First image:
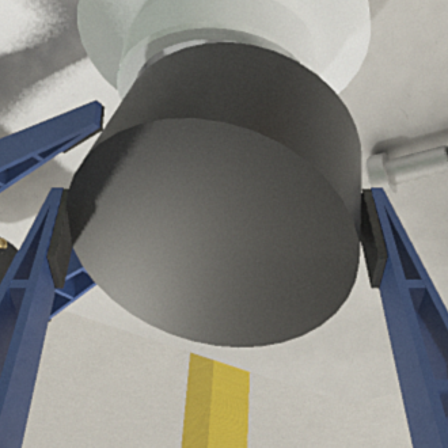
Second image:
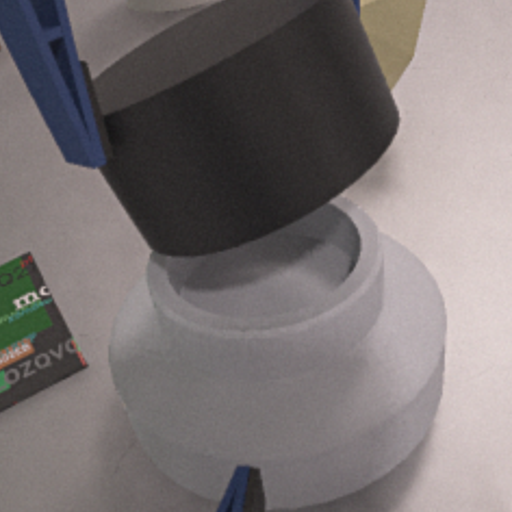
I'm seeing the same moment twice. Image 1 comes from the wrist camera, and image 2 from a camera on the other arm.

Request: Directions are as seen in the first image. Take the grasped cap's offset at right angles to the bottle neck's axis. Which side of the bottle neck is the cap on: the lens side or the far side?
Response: the lens side
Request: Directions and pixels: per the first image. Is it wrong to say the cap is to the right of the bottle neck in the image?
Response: No
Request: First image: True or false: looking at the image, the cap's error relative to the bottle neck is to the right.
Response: True
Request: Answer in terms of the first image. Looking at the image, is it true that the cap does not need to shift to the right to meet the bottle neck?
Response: Yes
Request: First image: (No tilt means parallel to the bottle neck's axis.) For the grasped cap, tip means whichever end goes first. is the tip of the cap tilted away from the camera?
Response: yes
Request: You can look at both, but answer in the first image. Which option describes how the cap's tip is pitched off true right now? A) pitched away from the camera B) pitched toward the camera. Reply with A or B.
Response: A
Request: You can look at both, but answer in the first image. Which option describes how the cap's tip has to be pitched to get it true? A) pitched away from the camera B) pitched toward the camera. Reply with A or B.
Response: B
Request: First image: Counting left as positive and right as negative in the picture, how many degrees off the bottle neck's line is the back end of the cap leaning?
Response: 9°
